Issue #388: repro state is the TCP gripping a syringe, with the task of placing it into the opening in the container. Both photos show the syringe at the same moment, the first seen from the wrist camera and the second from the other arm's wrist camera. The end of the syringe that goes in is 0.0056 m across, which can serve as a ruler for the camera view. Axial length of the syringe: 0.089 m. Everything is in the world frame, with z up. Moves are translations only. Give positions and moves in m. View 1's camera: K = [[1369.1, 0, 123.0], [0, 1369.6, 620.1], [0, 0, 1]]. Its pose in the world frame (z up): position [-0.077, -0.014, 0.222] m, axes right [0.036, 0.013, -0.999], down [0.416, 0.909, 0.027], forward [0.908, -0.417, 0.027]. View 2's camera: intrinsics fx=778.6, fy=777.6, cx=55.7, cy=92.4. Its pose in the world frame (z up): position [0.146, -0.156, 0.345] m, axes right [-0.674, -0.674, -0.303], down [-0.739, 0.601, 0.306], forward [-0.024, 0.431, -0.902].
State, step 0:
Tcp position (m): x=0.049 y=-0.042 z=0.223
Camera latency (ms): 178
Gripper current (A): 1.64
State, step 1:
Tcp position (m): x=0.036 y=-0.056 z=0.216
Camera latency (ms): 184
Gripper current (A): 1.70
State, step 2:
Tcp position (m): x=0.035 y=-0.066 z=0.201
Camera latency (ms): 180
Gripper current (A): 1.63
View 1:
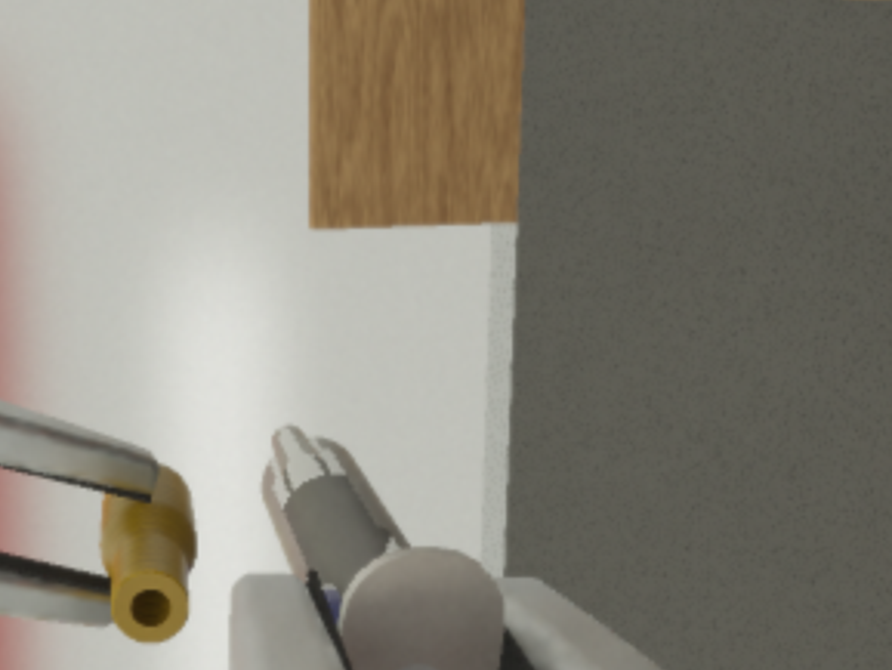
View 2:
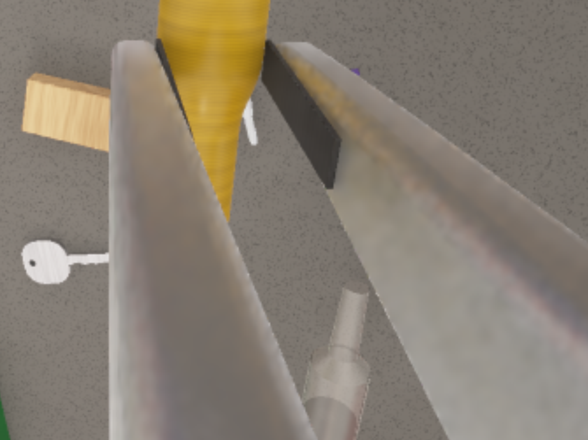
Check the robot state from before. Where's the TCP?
x=0.035 y=-0.066 z=0.201
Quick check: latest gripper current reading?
1.63 A
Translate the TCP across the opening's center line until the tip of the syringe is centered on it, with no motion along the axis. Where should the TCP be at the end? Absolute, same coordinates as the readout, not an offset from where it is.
x=0.057 y=-0.045 z=0.219
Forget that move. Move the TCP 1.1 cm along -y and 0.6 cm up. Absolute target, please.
x=0.035 y=-0.077 z=0.207
